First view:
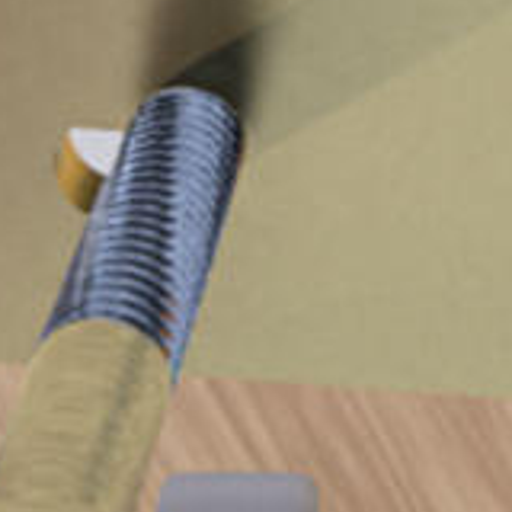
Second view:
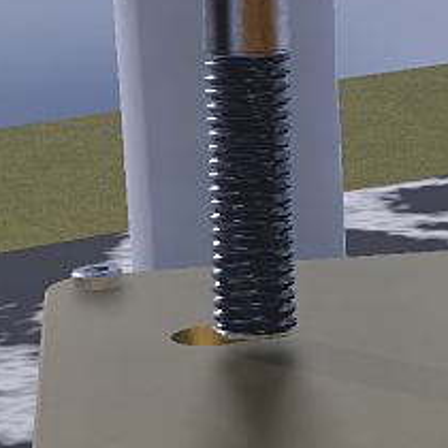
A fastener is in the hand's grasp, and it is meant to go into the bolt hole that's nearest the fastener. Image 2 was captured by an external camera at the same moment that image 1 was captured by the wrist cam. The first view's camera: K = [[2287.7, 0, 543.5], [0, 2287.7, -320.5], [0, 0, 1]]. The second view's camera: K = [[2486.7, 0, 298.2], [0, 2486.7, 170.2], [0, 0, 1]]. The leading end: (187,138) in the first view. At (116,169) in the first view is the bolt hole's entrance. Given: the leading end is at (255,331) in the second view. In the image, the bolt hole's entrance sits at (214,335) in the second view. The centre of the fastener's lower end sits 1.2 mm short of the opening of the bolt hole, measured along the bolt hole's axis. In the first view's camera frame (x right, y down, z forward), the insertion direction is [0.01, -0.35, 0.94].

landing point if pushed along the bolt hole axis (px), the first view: (190,129)

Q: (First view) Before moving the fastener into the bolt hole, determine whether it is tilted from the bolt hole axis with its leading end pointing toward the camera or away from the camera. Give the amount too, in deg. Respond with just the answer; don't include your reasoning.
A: away, 1°

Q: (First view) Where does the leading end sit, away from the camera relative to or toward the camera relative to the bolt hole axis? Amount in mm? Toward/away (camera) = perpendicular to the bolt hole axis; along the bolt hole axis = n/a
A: toward, 4.5 mm

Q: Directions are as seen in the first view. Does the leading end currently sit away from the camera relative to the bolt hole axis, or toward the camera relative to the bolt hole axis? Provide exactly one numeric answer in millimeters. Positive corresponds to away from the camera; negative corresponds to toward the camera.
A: -4.5

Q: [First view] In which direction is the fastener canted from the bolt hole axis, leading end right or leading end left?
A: right

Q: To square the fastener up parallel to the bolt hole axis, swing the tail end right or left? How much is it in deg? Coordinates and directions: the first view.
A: right, 2°
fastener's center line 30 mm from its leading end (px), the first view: (84,427)

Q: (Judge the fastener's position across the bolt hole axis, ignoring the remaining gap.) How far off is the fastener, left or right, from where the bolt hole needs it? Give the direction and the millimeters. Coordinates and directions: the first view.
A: 3.8 mm right

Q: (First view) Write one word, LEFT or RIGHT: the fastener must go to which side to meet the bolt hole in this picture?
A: LEFT
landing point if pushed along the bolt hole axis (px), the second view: (255,344)
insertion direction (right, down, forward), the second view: [0.05, 0.98, 0.17]
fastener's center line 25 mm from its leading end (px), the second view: (247,60)

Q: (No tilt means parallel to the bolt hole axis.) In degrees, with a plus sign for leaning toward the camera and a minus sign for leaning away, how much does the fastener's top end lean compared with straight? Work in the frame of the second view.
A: -2°

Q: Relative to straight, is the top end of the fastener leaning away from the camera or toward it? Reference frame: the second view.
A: It leans 2 degrees away from the camera.

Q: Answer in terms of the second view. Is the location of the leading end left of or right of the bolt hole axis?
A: right
